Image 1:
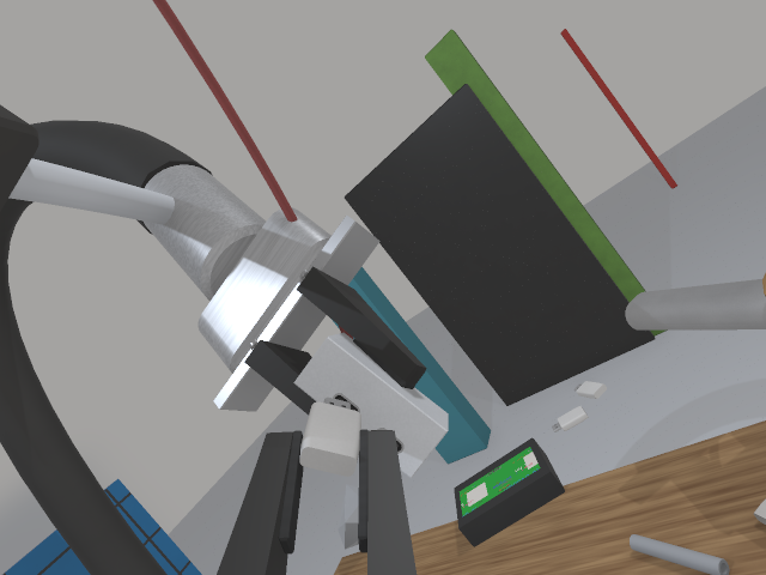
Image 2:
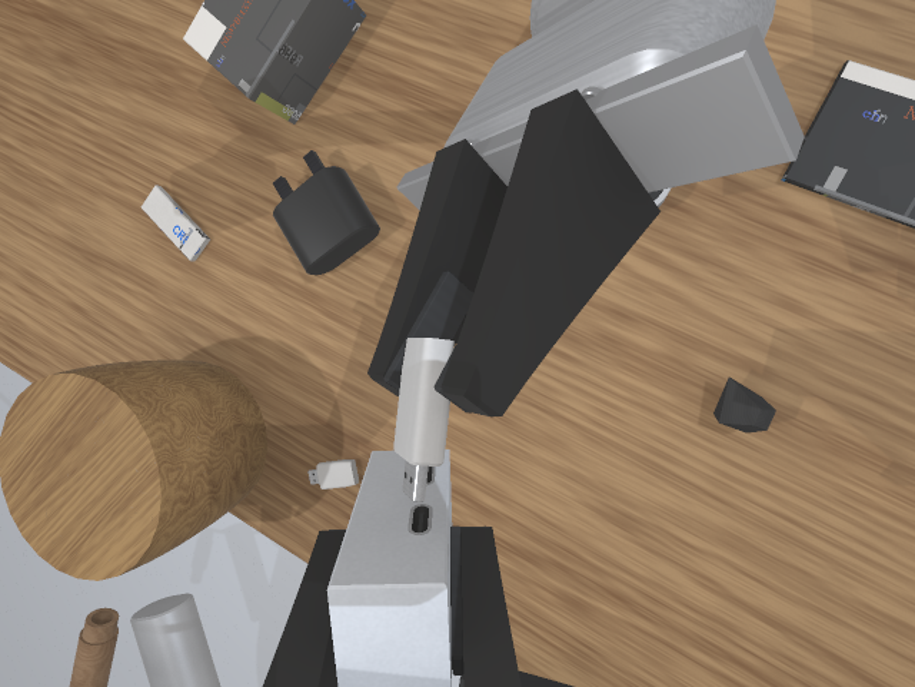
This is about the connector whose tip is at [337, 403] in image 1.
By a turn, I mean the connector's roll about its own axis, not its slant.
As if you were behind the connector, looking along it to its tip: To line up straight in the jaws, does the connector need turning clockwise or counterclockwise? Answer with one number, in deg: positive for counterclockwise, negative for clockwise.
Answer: 17
